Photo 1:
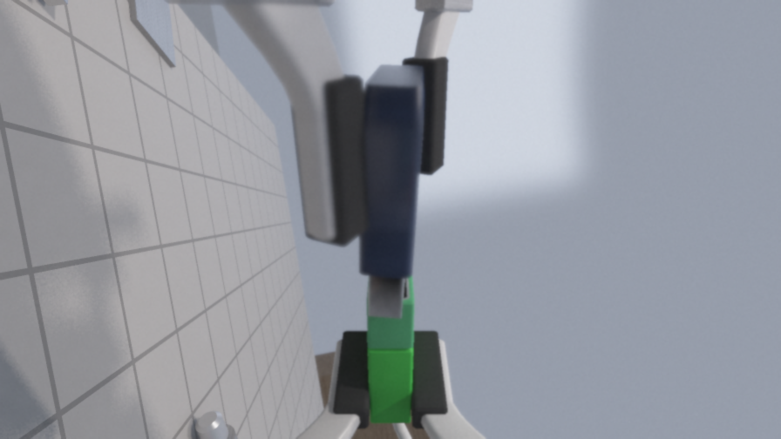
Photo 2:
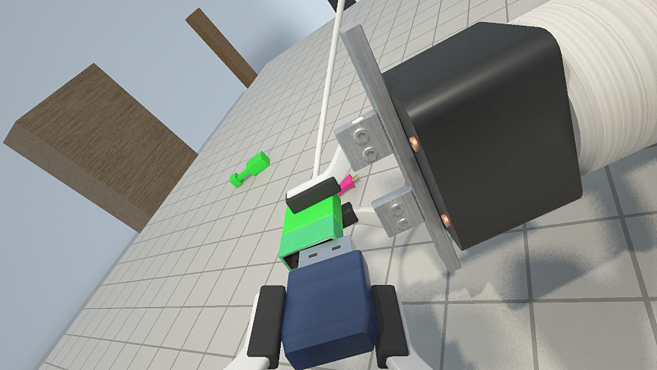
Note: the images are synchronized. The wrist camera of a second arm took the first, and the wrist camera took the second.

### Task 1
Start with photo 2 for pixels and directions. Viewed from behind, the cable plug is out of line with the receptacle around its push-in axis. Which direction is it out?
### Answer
Clockwise
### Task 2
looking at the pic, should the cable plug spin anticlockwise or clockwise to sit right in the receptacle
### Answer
anticlockwise
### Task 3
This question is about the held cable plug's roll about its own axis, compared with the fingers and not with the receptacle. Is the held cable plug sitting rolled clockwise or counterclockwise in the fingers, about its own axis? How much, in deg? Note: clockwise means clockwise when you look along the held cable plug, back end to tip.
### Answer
22 degrees counterclockwise
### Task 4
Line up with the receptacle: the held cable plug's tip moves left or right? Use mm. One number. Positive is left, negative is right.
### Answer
5.6
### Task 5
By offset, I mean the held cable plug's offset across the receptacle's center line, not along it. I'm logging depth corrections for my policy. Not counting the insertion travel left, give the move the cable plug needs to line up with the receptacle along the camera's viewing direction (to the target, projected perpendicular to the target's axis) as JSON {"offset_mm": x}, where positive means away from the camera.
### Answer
{"offset_mm": 2.7}
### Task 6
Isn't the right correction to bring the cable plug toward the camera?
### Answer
No
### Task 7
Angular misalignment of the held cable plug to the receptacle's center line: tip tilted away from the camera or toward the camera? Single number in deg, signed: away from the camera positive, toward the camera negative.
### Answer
2
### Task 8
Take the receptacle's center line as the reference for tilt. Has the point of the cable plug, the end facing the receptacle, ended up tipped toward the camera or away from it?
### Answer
Away from it
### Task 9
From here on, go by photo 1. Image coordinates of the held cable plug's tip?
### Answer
x=389, y=286
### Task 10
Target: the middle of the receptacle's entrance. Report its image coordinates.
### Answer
x=390, y=270
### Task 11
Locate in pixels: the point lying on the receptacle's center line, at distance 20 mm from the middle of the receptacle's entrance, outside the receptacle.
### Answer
x=390, y=179
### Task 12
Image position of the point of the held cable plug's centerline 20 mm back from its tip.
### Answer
x=393, y=191
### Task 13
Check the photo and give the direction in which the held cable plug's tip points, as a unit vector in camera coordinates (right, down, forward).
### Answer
[-0.03, 0.89, 0.46]
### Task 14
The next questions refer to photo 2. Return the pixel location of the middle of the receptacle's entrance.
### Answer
x=311, y=254
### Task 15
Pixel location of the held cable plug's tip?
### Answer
x=327, y=248
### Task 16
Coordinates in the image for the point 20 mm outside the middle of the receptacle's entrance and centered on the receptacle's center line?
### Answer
x=309, y=299
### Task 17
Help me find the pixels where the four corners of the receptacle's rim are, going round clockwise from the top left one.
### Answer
x=282, y=257, x=331, y=237, x=340, y=250, x=291, y=269
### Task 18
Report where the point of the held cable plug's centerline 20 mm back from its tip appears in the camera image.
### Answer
x=328, y=292
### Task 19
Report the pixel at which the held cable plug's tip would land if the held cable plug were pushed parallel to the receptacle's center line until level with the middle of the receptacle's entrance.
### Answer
x=327, y=248
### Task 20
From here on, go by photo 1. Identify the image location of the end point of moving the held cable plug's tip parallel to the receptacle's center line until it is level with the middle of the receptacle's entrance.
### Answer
x=389, y=287
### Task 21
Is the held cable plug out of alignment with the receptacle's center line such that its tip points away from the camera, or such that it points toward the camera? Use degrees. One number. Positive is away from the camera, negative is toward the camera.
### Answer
1
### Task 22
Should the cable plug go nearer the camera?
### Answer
No
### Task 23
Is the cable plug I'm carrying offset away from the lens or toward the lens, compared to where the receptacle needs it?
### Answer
It's offset toward the lens.
